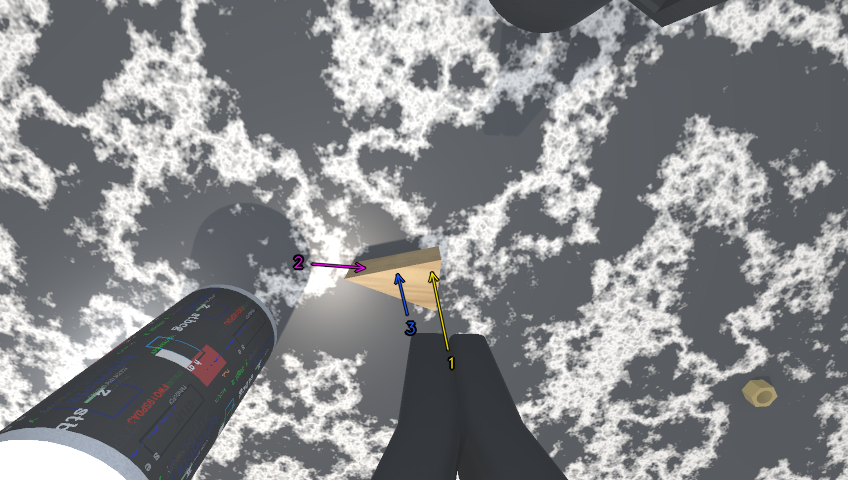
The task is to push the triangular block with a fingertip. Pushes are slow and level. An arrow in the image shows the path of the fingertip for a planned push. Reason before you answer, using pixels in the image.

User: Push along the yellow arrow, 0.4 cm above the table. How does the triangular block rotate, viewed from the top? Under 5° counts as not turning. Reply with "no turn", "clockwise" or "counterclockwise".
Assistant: Center of mass: (407, 275)
Path: (448, 349) to (432, 273)
Looking along the push, its line passes 1.4 cm right of the center of mass.
Pushing on the right turns it counterclockwise.
Answer: counterclockwise
